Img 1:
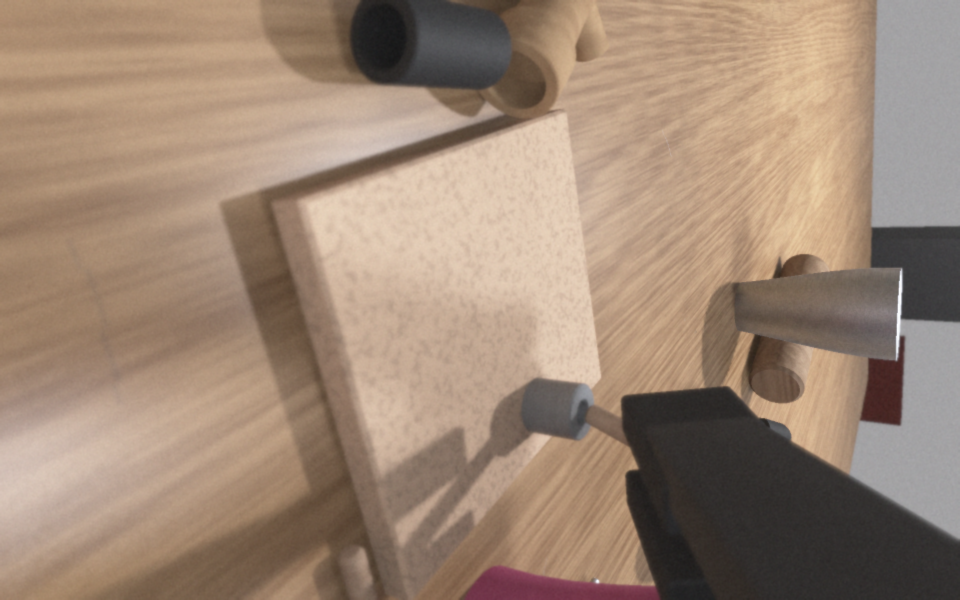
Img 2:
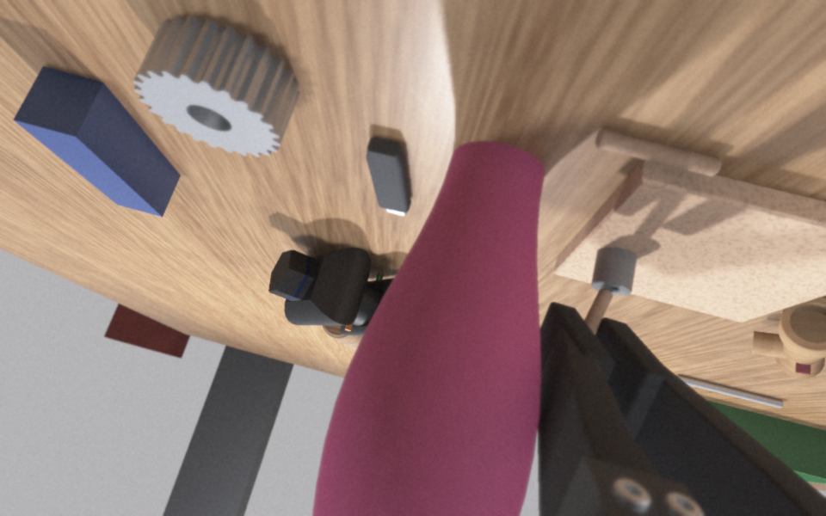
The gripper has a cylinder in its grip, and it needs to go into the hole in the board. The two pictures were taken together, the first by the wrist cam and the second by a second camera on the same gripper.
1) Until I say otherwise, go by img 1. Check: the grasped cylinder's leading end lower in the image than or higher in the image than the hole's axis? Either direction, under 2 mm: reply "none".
none
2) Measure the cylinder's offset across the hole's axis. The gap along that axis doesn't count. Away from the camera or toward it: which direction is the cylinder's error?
Away from the camera.
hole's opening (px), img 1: [582, 412]
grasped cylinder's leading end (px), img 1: [588, 412]
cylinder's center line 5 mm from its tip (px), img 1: [608, 422]
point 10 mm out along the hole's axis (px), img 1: [625, 418]
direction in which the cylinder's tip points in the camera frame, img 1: [-0.76, -0.37, 0.54]
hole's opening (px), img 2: [611, 289]
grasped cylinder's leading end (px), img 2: [606, 291]
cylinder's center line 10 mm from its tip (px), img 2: [594, 316]
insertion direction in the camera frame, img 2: [0.25, -0.92, 0.30]
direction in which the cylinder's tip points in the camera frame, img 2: [0.52, -0.75, 0.41]
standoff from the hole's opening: 0.7 mm
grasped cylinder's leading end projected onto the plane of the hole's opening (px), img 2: [607, 289]
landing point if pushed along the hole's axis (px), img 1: [585, 411]
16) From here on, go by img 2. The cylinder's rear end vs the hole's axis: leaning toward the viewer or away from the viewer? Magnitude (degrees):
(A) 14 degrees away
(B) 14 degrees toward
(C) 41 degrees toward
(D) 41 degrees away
B
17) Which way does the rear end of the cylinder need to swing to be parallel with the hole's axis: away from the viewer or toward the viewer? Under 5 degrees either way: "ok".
away
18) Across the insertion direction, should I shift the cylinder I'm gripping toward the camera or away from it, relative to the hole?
I should shift it toward the camera.
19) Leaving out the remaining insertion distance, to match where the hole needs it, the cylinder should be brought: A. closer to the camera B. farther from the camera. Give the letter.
A
